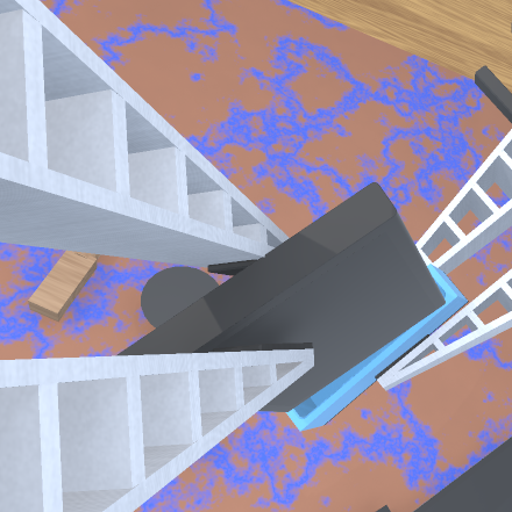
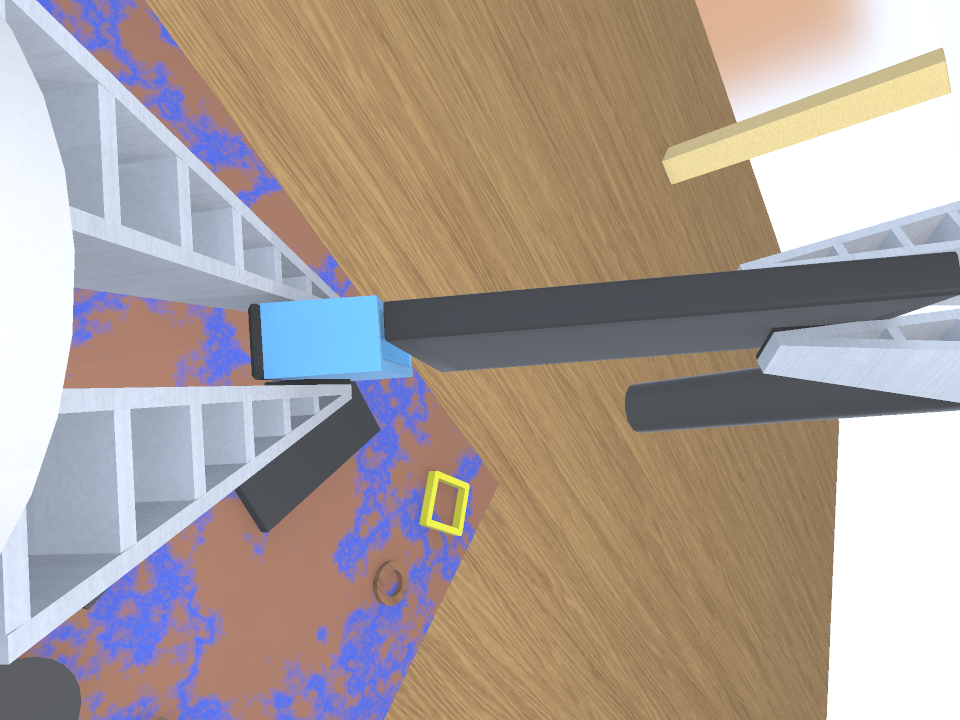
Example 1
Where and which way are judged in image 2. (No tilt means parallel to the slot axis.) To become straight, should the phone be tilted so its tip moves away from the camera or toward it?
It should be tilted so its tip moves toward the camera.
